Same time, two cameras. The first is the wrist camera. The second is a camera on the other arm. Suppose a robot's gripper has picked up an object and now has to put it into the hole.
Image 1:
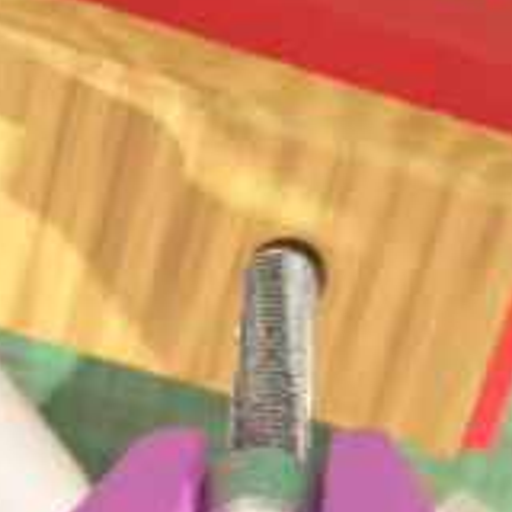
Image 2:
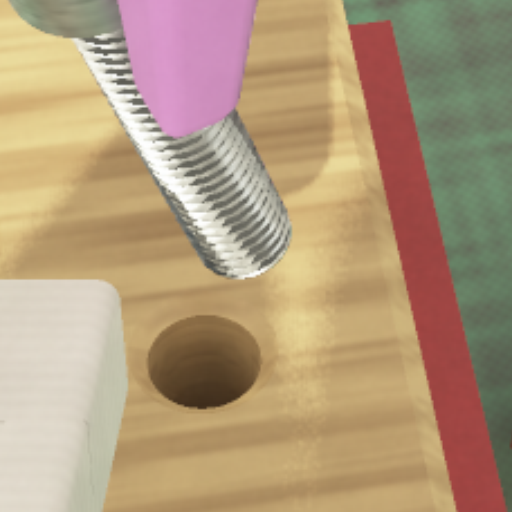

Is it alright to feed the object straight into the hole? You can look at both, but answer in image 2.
No. Swing the object's tail end 13° to the right and 7° away from the viewer, pivoting on its leading end. Move the object 3.1 mm to the left and 1.1 mm toward the viewer. Then guide it straight in.
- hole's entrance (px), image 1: [287, 278]
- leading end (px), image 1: [279, 277]
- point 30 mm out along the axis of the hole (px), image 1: [262, 404]
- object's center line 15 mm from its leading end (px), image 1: [272, 383]
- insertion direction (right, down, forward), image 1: [0.01, -0.42, 0.91]
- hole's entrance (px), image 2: [203, 351]
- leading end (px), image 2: [245, 238]
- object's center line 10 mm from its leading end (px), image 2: [199, 152]
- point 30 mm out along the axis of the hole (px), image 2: [173, 30]
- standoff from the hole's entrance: 9.9 mm
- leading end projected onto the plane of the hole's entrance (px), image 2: [251, 332]
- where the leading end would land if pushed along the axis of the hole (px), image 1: [287, 242]
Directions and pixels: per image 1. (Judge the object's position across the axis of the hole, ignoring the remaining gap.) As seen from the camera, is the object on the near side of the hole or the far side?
near
